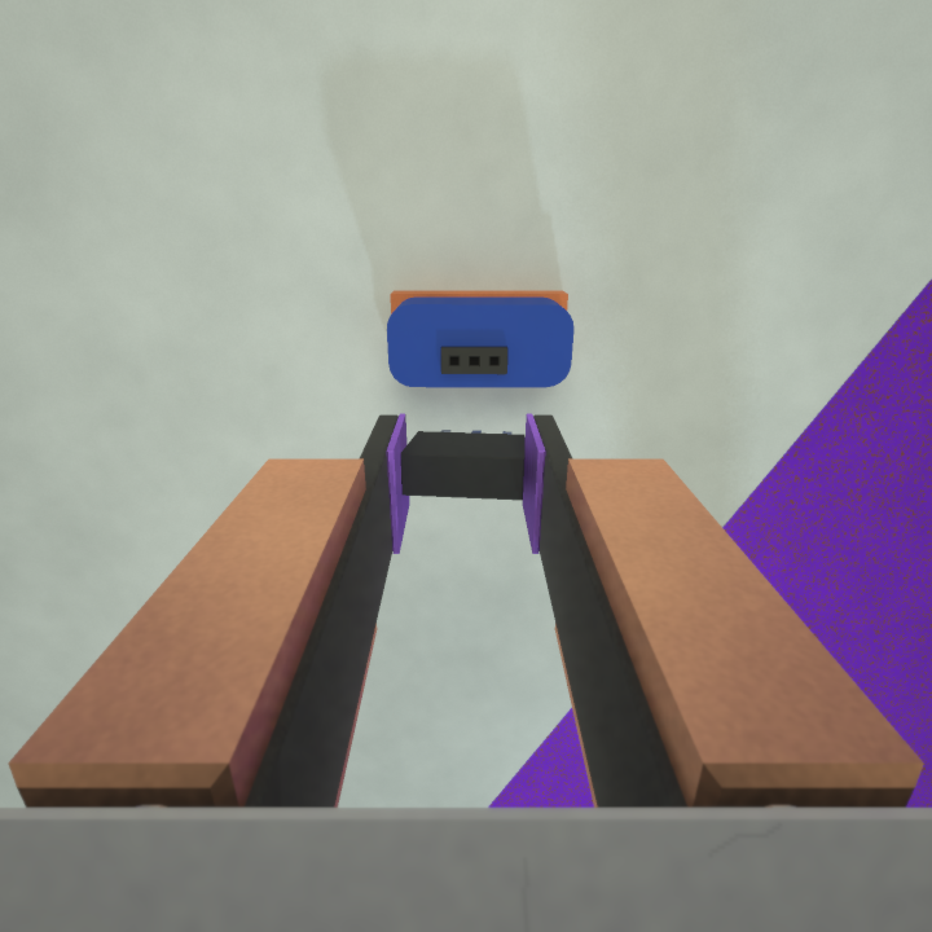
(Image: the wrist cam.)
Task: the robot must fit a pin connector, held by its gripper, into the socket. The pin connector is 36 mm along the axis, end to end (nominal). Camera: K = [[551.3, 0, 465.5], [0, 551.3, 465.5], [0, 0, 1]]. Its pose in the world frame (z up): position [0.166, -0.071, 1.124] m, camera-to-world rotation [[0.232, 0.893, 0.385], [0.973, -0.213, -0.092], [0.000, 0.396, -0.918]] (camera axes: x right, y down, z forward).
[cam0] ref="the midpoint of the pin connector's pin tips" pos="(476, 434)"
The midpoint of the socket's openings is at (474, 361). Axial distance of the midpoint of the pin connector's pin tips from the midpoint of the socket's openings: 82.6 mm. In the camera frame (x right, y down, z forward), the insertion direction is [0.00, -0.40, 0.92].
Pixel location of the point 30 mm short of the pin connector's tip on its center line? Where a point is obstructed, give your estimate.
(464, 469)

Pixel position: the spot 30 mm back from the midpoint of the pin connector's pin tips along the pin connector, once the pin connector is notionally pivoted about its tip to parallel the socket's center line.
(479, 483)

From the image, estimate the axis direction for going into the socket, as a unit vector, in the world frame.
[0.00, 0.00, -1.00]

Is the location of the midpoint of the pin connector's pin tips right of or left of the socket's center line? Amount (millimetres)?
Left, 0.5 mm

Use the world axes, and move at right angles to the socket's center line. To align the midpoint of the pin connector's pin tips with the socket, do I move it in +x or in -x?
-x

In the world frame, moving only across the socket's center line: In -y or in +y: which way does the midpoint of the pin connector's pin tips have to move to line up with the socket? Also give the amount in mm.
+y, 0.7 mm

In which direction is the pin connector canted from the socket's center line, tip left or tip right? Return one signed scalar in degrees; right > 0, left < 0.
6

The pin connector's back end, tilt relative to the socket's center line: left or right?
Left

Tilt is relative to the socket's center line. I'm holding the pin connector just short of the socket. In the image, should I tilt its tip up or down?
Up

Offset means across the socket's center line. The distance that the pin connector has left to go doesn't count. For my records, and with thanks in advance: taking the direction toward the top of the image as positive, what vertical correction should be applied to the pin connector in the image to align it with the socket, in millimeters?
+1.1 mm

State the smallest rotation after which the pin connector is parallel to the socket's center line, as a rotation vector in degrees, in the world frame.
[-5, 7, 0]

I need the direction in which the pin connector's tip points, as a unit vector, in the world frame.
[0.13, 0.08, -0.99]

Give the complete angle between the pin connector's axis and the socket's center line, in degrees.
9°
